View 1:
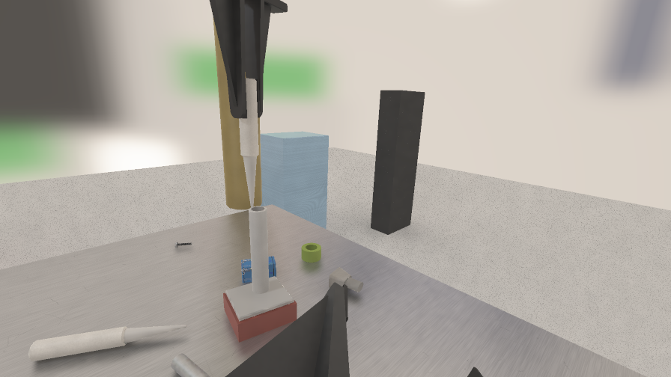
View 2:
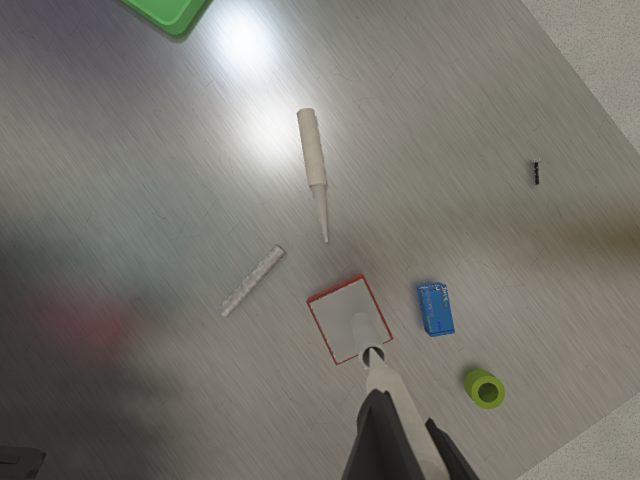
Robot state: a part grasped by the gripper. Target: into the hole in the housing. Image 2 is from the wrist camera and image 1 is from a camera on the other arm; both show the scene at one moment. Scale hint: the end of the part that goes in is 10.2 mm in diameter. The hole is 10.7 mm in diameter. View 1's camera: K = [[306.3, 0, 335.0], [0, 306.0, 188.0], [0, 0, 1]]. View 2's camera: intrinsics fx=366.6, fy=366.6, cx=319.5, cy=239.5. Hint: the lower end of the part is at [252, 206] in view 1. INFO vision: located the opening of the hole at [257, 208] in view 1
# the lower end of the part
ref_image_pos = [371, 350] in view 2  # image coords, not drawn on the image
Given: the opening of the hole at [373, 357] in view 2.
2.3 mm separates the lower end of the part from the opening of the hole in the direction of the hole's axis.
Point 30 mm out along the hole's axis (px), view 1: [256, 172]
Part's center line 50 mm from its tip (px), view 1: [249, 144]
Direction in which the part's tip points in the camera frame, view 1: [-0.04, 0.96, 0.28]
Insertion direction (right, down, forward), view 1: [-0.04, 0.96, 0.28]
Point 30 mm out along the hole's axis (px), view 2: [382, 381]
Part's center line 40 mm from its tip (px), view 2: [383, 382]
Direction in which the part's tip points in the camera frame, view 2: [0.03, 0.00, 1.00]
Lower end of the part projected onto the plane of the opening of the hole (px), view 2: [371, 348]
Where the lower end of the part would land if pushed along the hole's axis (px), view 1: [252, 209]

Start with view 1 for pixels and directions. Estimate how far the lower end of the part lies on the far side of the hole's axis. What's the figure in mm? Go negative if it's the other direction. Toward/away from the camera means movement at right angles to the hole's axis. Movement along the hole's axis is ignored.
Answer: -1
